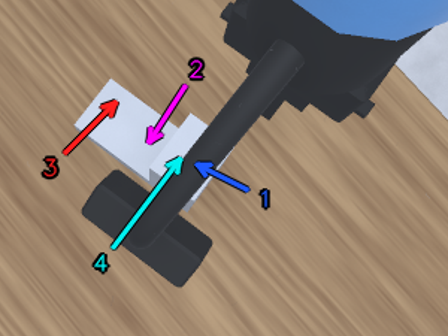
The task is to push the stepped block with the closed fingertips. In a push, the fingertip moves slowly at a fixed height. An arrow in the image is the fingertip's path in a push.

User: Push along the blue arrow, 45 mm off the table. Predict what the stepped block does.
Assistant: It slides along with almost no turn.
